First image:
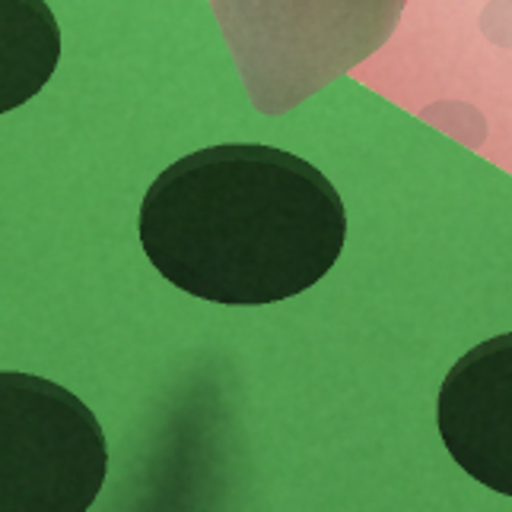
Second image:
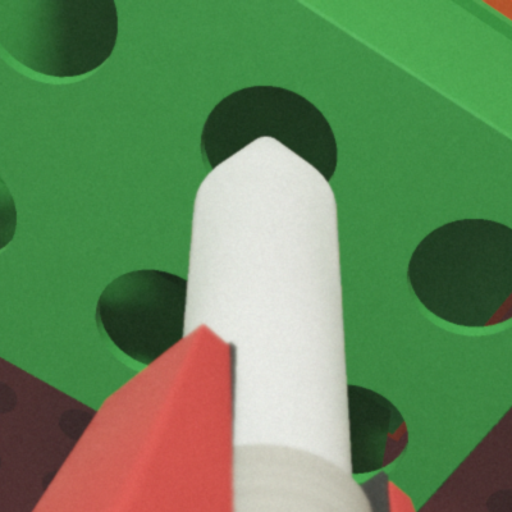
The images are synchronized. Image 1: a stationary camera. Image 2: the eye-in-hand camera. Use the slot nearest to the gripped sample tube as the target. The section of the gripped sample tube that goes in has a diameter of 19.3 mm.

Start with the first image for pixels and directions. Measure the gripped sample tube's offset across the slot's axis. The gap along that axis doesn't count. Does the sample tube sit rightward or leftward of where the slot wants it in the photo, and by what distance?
Rightward, 2.5 mm
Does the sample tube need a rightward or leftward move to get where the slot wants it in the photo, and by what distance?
Leftward, 2.5 mm
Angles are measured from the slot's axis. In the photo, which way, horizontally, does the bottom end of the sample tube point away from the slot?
Left
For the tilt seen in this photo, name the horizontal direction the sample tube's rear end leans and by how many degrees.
Right, 9°
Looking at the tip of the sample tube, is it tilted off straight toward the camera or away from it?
Away
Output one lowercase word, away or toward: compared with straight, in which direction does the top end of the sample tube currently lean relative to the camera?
toward
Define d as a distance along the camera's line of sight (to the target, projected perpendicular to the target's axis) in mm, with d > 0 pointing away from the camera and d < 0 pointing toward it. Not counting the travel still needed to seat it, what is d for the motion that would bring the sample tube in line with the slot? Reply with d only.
-5.9
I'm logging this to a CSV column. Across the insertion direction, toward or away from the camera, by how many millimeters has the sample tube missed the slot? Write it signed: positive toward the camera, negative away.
-5.9
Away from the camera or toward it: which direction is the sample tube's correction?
Toward the camera.
